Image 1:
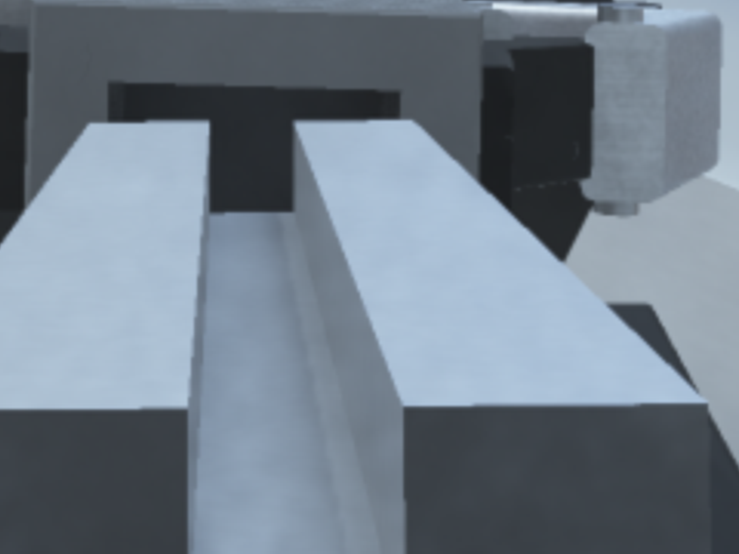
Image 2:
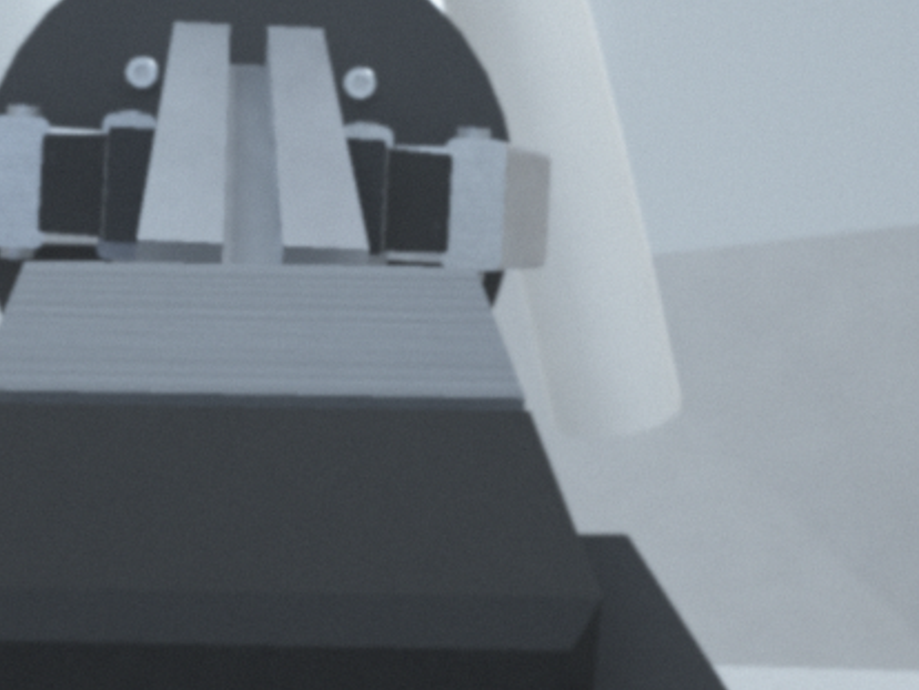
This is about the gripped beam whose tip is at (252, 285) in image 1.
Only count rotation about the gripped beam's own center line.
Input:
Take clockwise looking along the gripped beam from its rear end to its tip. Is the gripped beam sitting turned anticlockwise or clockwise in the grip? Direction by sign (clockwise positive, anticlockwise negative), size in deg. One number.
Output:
0

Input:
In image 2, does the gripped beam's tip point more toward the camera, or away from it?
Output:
toward

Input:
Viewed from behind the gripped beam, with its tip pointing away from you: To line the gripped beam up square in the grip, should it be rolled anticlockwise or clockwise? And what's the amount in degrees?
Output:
0°
